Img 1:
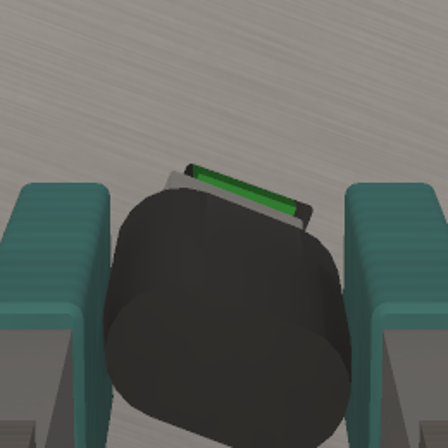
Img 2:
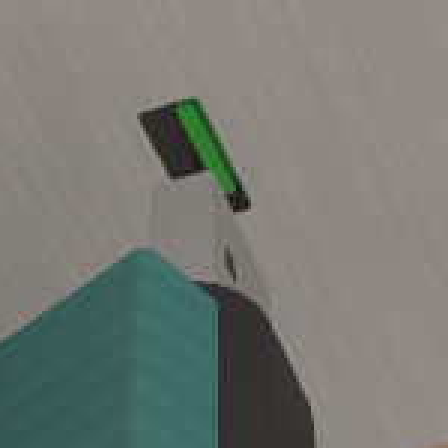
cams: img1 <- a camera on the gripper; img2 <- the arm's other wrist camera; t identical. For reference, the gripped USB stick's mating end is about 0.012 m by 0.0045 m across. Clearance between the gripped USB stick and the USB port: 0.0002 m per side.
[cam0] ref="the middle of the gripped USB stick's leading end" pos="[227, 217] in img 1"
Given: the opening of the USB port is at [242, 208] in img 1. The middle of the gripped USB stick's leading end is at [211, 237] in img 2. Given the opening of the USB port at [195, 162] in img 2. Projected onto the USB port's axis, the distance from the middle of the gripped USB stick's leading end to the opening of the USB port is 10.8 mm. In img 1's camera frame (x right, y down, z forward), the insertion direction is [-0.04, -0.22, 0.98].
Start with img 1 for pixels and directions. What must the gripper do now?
Tilt the gripped USB stick's back end 2.2° right, pivoting on its tip. Move the gripped USB stick 1.4 mm right and 3.0 mm away from the camera. Then push it straight in.

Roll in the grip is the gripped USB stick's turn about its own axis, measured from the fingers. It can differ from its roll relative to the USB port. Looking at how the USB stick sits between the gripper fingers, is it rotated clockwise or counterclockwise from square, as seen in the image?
Clockwise

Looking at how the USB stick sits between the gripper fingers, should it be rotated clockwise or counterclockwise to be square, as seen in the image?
Counterclockwise
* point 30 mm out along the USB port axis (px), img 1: [260, 334]
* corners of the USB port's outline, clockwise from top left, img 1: [188, 161], [315, 207], [295, 255], [169, 210]
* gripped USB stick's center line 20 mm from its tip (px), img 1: [227, 305]
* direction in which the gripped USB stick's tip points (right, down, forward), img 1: [0.00, -0.22, 0.97]
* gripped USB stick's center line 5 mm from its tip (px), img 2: [211, 291]
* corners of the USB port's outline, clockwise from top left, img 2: [136, 114], [196, 94], [253, 208], [195, 225]
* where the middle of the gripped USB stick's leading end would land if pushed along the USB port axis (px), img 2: [207, 130]
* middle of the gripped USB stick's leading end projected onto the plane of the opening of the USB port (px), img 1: [223, 180]
